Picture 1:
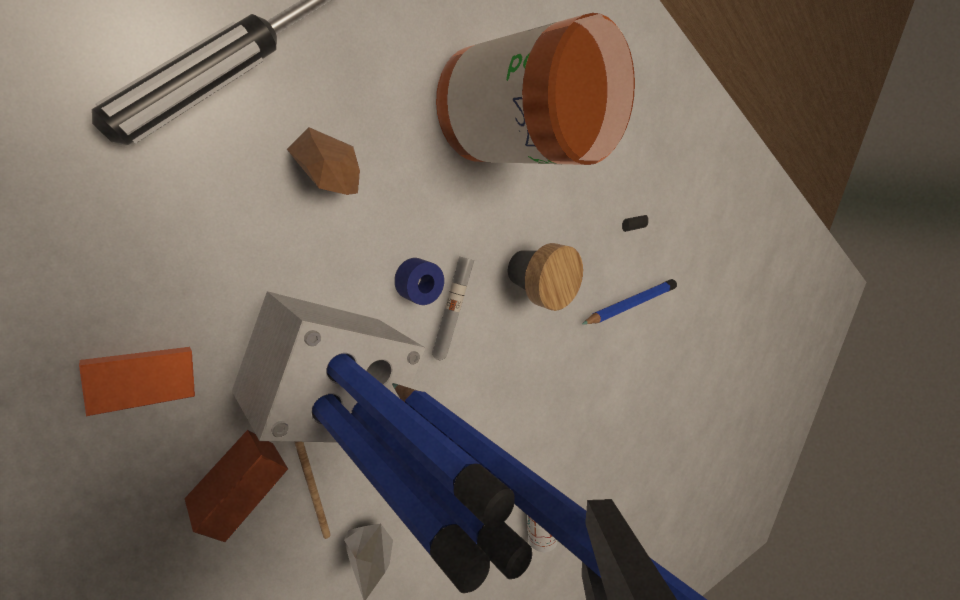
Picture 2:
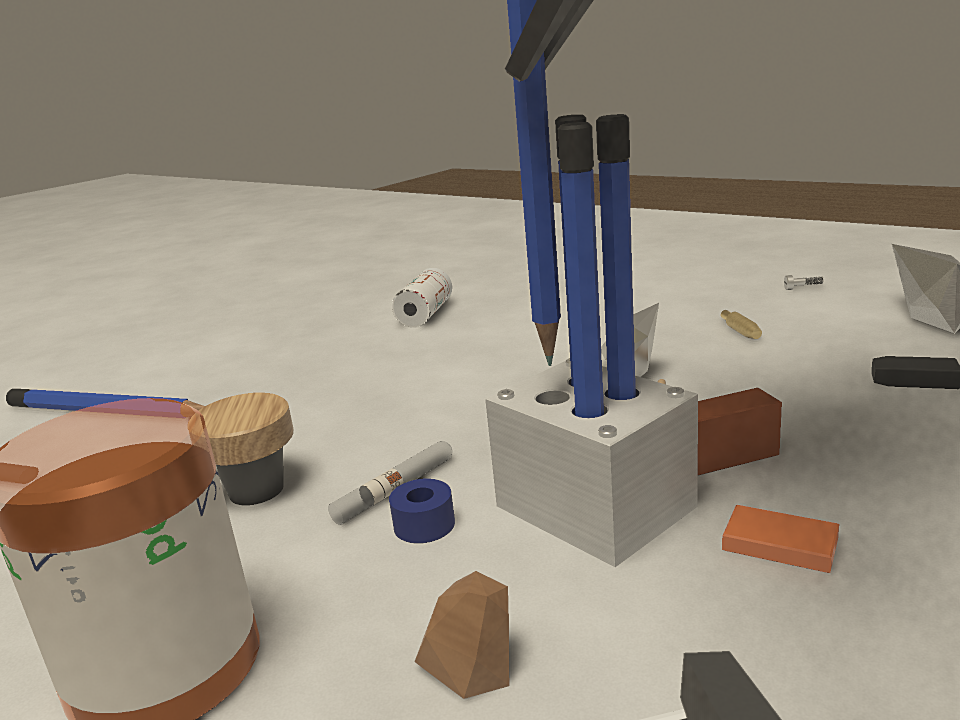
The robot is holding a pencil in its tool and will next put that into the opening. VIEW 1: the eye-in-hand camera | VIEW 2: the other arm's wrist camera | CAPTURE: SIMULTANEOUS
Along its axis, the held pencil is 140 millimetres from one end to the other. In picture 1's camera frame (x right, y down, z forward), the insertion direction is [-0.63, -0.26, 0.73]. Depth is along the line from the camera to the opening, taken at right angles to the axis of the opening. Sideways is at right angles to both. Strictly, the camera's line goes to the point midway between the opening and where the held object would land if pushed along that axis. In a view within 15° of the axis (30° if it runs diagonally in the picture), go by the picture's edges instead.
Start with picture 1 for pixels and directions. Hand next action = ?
It's lined up and straight, so guide it straight in.

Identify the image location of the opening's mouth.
(379, 373)

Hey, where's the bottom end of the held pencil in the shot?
(393, 384)

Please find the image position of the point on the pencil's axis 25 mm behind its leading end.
(426, 410)

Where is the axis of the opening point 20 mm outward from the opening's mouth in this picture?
(402, 392)

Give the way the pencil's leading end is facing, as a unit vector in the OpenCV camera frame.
[-0.63, -0.26, 0.73]

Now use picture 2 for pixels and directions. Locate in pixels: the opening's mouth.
(552, 396)

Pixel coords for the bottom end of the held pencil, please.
(549, 365)

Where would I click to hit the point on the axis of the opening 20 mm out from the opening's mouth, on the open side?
(548, 345)

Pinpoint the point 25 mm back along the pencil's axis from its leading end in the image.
(545, 299)

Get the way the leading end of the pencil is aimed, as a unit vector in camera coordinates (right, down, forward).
[0.10, 0.92, 0.37]

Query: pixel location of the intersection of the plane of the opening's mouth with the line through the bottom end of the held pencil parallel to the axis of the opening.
(552, 397)

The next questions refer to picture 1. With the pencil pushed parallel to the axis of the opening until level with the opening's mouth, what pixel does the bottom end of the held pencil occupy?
(378, 372)

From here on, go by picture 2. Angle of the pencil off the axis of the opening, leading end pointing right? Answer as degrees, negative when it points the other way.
0
